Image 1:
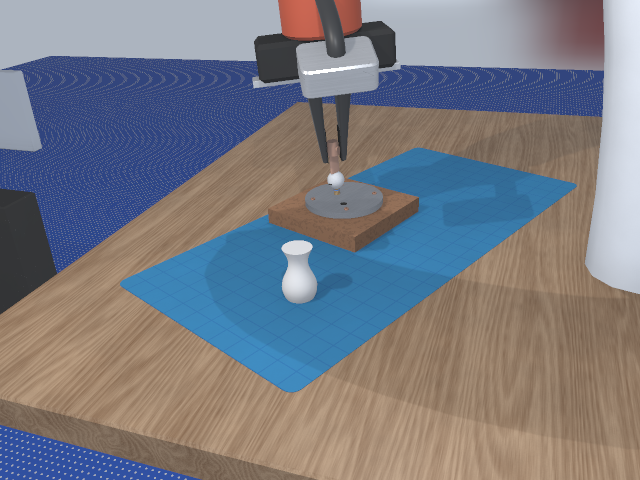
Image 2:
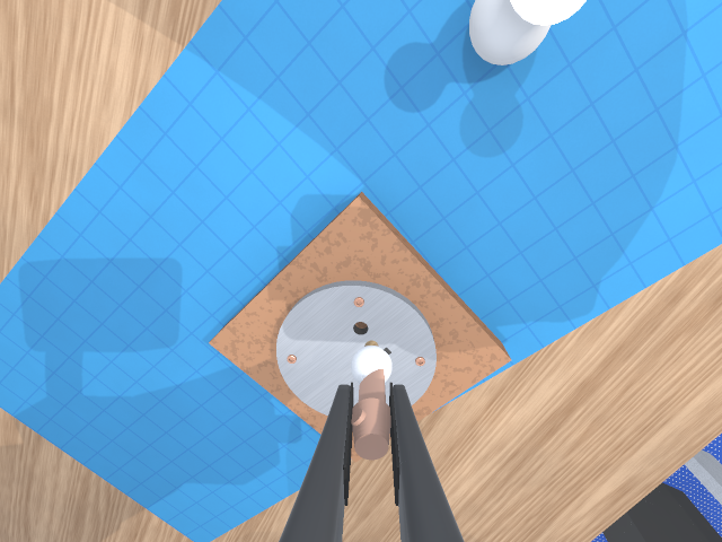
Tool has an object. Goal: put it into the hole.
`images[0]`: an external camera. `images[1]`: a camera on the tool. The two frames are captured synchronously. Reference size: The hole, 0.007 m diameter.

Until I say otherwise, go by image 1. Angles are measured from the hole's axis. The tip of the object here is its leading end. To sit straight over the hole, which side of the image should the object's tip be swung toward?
Left
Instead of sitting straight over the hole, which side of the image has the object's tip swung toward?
Right
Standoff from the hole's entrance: 9.6 mm
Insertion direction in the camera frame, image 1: [0.04, 0.89, 0.45]
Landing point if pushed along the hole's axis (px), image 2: x=372, y=334
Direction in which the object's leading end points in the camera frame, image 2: [0.00, -0.34, 0.94]
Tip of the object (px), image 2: x=371, y=346
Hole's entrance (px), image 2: x=360, y=328
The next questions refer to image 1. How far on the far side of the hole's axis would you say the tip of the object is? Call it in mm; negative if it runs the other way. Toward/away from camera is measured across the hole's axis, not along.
2.5
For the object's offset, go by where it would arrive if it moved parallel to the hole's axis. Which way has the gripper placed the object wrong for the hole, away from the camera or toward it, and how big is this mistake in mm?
Away from the camera, 2.5 mm.
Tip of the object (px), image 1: x=337, y=193
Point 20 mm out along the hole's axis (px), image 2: x=356, y=353
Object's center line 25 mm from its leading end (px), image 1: x=334, y=170
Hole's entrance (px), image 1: x=343, y=203
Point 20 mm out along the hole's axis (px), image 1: x=343, y=184
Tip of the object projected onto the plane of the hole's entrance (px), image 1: x=337, y=202
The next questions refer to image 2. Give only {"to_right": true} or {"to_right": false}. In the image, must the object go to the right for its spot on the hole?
{"to_right": false}
